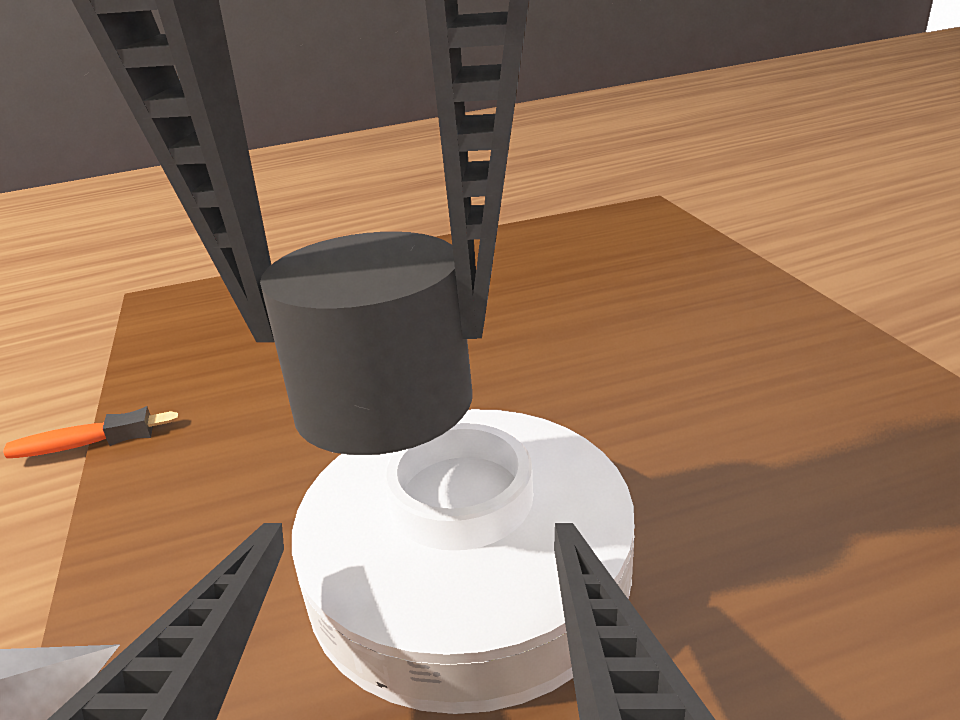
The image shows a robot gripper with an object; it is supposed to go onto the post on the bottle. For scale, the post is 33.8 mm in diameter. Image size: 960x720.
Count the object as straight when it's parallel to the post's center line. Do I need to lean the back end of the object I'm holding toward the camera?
Yes.
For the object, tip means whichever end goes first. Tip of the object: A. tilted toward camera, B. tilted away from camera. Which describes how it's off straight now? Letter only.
A
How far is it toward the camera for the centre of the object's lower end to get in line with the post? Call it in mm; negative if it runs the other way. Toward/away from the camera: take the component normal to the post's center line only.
-1
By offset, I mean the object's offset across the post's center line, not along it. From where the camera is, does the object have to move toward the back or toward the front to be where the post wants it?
back
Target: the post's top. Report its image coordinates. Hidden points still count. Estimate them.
(457, 465)
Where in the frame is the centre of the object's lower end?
(384, 402)
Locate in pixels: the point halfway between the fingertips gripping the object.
(370, 332)
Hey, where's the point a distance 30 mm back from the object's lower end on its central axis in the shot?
(361, 270)
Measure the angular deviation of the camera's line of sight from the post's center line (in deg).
50°
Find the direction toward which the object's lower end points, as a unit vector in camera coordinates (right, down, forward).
[0.08, 0.87, 0.49]
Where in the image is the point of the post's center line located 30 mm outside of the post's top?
(445, 353)
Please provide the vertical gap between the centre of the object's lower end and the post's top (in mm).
20 mm
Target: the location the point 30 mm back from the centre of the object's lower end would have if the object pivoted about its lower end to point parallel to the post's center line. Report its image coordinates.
(362, 272)
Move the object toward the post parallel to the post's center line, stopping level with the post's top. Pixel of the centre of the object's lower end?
(396, 477)
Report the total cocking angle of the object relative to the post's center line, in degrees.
2°
